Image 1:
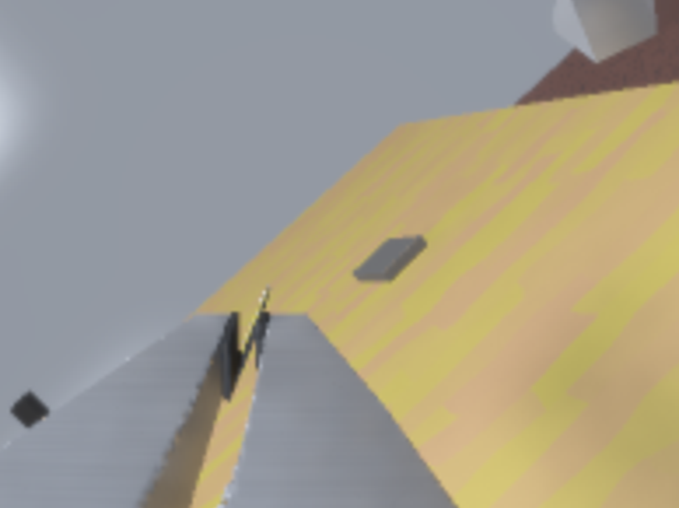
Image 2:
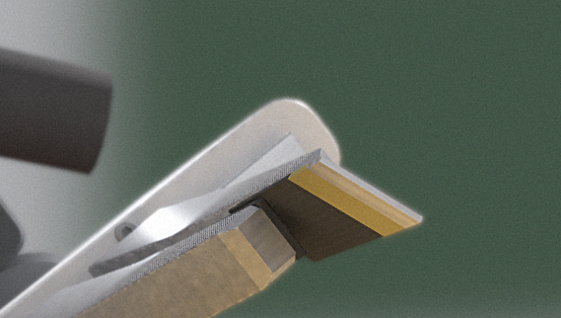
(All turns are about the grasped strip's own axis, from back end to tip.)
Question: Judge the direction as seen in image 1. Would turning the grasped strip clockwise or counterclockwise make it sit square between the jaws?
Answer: counterclockwise
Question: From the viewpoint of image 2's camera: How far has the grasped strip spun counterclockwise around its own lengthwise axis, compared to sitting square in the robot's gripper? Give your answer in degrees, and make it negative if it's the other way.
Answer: 23
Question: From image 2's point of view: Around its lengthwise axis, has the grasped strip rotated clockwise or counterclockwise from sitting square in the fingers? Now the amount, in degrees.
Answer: 23° counterclockwise
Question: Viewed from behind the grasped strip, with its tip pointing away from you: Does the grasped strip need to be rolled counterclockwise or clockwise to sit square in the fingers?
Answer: counterclockwise
